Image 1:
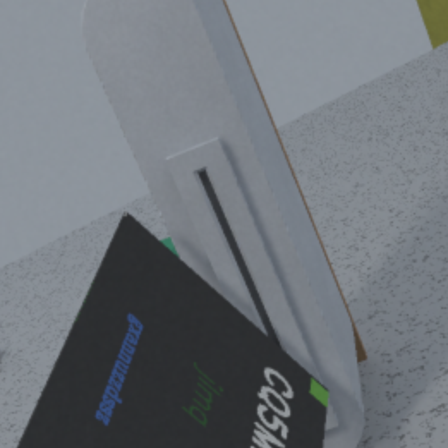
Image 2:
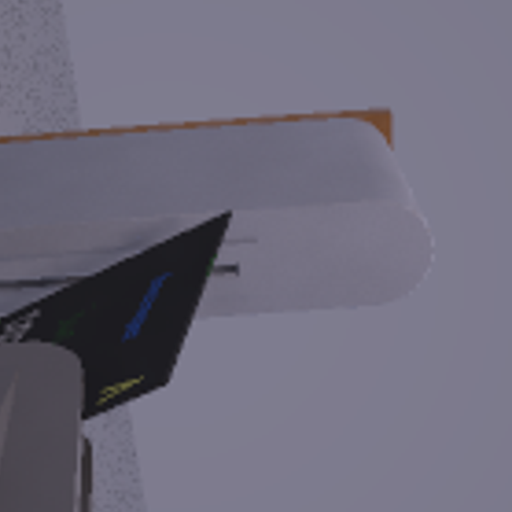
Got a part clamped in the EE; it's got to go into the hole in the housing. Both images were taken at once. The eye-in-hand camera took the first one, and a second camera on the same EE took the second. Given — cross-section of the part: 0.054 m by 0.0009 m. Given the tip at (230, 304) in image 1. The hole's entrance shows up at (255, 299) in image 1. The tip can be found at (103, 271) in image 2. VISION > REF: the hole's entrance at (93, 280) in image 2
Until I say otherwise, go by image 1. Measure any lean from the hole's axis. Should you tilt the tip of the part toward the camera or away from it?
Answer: away

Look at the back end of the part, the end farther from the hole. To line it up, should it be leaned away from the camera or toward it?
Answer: Toward it
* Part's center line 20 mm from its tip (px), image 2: (82, 304)
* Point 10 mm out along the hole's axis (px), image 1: (254, 316)

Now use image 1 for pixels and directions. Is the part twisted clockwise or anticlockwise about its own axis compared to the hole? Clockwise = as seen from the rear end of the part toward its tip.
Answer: Anticlockwise

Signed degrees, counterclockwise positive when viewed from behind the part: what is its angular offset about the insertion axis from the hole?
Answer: +23
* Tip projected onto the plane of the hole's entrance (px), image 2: (104, 259)

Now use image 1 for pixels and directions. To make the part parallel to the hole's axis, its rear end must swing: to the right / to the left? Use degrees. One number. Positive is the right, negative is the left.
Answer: 3

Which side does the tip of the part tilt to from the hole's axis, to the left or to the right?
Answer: Right
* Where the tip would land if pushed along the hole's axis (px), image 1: (231, 295)
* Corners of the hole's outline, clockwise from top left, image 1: (198, 177), (206, 174), (308, 411), (301, 414)
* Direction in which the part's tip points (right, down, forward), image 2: [0.14, -0.28, 0.95]
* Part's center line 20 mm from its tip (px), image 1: (216, 358)
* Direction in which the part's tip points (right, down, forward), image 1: [0.08, -0.55, 0.83]
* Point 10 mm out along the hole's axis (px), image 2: (91, 302)

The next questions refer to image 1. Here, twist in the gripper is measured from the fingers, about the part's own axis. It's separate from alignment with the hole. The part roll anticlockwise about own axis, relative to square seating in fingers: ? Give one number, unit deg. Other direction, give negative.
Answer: 24
